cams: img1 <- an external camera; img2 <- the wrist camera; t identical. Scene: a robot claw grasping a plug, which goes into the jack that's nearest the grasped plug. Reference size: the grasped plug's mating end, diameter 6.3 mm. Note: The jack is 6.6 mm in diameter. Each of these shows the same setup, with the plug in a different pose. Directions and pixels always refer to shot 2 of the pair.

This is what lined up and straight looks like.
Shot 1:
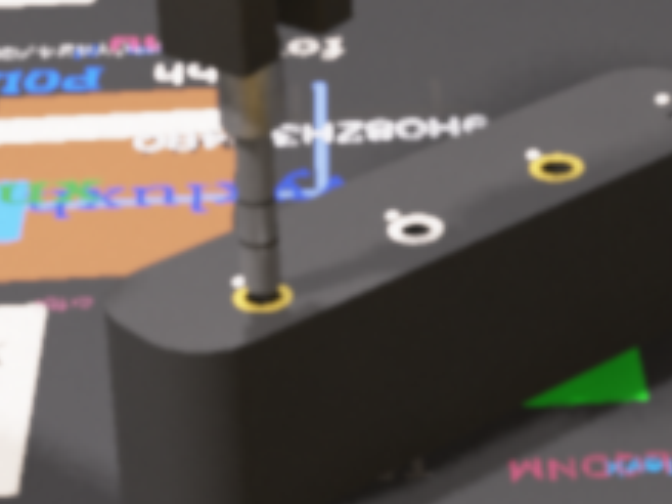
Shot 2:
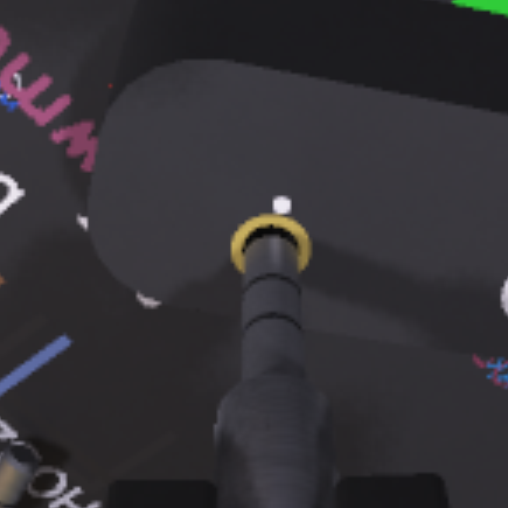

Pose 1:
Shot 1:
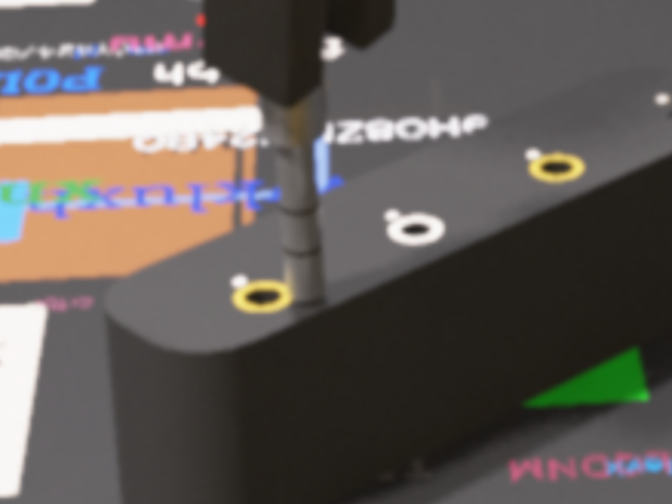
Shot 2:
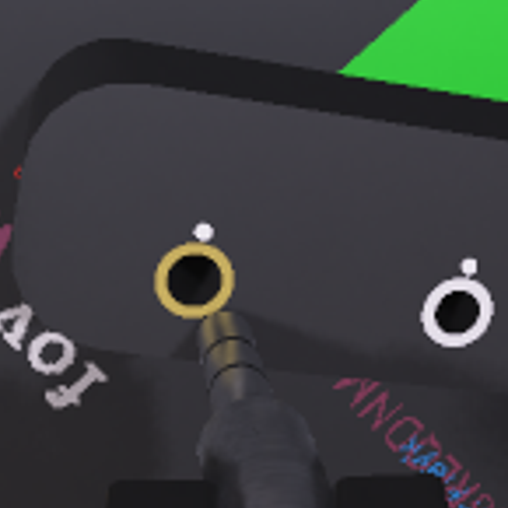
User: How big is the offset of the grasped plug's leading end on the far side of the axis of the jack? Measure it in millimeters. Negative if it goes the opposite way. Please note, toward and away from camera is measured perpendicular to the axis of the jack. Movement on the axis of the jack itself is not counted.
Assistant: 7.1
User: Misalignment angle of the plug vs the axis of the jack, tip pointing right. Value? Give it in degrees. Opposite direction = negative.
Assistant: 1
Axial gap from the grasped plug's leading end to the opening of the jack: 0.7 mm

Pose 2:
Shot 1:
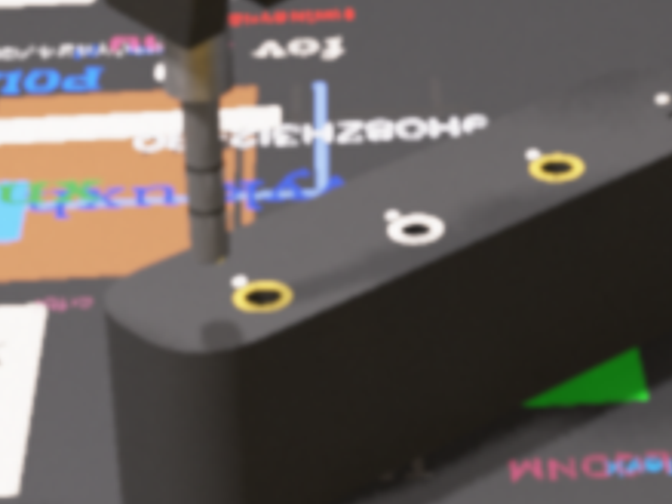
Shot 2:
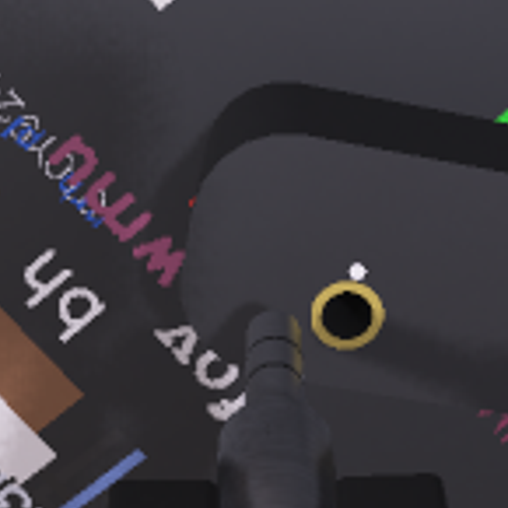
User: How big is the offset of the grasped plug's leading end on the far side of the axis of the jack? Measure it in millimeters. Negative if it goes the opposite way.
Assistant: -2.9
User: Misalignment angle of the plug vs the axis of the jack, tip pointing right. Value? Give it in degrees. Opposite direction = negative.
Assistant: 0
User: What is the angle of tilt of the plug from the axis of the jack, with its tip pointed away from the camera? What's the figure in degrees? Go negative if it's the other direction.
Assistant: 0
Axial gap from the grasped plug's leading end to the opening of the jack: 10.7 mm

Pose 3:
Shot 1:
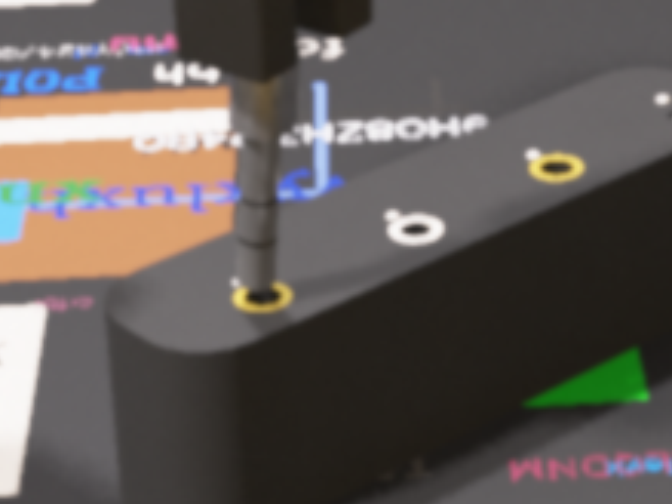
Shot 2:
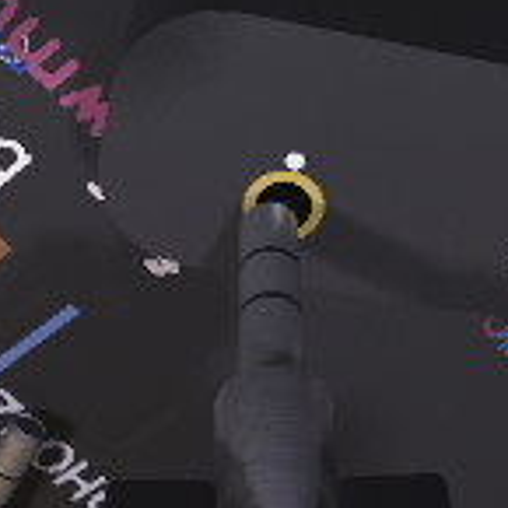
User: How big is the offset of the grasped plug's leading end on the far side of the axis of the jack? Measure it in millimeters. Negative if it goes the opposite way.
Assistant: 0.1
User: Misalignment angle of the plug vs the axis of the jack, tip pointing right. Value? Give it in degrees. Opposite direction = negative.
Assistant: 0
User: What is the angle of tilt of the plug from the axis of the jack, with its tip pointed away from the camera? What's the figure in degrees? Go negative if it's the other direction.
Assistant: -6
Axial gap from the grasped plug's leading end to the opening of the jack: 3.0 mm
